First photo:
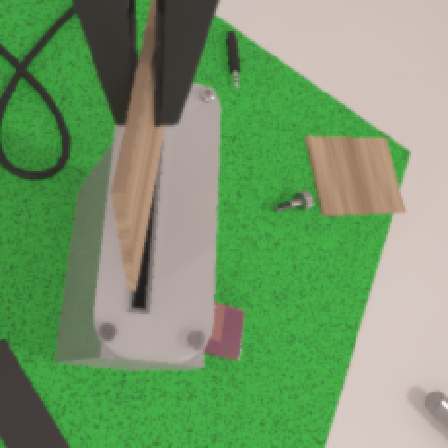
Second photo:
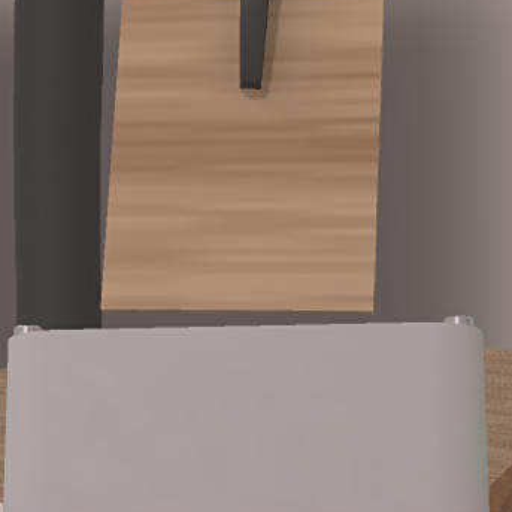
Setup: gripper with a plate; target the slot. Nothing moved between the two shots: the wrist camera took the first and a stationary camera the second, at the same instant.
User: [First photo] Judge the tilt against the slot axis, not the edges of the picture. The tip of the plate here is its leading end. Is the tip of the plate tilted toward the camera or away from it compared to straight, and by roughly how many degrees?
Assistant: Toward the camera, 2.9°

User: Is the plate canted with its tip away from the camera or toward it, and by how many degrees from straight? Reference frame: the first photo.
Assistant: Tip toward the camera, 2.9°

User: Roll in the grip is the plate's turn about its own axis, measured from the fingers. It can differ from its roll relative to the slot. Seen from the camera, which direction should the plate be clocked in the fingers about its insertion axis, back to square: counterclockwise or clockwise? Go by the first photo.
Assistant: counterclockwise

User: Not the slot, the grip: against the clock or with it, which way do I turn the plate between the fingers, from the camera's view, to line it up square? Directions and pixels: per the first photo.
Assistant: against

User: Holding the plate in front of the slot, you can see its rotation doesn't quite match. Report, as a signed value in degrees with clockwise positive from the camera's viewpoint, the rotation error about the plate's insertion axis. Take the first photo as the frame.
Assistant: +4.8 degrees

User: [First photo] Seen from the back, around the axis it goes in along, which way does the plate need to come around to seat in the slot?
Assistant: Counterclockwise

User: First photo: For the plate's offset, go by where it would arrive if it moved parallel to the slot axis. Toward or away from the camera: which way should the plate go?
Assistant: Toward the camera
